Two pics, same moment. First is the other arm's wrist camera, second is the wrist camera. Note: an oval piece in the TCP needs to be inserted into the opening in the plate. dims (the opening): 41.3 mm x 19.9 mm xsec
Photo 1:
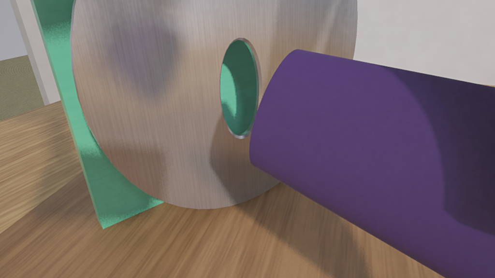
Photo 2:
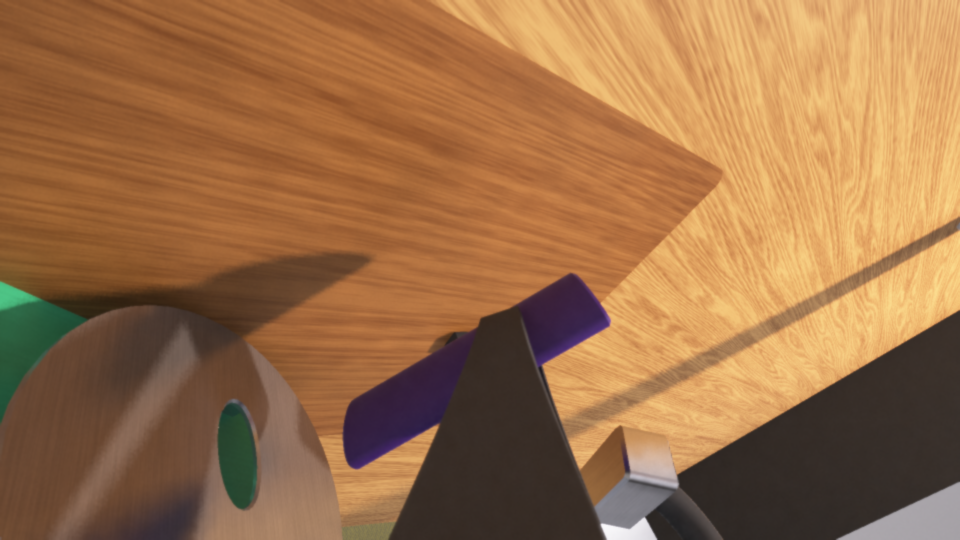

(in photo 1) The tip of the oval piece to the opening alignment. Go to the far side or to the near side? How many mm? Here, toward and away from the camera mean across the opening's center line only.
far side, 17.3 mm
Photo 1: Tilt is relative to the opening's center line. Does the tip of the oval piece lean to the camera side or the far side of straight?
It leans to the camera side, by 2.2°.
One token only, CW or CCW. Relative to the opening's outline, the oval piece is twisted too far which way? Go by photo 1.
CW
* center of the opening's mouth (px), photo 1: (242, 91)
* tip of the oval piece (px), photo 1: (274, 108)
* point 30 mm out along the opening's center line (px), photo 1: (293, 110)
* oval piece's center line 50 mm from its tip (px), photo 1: (451, 175)
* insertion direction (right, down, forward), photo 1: [-0.61, -0.33, 0.72]
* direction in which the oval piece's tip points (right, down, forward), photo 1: [-0.64, -0.33, 0.69]
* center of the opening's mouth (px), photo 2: (240, 451)
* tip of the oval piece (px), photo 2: (354, 432)
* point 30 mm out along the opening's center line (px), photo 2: (309, 413)
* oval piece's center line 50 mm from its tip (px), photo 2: (466, 367)
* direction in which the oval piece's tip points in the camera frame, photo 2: [-0.86, 0.51, 0.07]
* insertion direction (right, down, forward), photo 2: [-0.88, 0.48, 0.05]
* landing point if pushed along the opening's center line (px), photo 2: (270, 477)
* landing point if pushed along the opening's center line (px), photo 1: (208, 82)
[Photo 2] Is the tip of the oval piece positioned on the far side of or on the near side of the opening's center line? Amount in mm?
far side, 10.0 mm
